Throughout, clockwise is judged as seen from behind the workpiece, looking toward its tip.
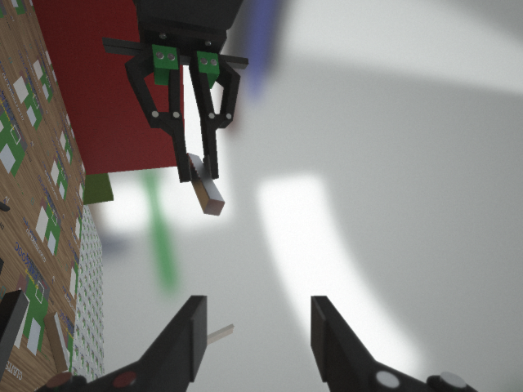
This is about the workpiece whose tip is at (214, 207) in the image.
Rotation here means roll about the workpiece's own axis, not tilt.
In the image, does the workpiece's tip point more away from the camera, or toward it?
Toward
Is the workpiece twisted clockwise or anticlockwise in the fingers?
Anticlockwise
